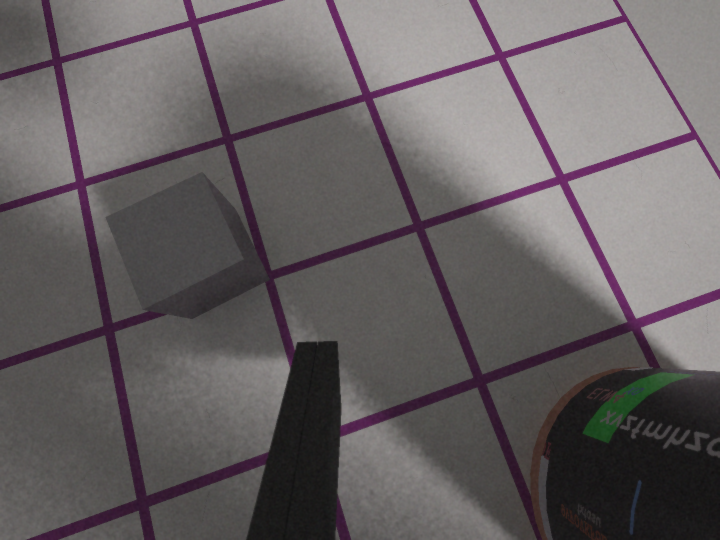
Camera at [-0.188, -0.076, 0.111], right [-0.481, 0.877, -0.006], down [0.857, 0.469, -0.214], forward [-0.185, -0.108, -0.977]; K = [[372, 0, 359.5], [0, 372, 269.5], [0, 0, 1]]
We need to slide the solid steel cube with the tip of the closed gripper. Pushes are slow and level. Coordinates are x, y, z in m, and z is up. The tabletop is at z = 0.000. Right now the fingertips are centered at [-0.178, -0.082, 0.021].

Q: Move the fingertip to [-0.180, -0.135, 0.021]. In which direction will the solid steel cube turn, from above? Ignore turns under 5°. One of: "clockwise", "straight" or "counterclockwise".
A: clockwise
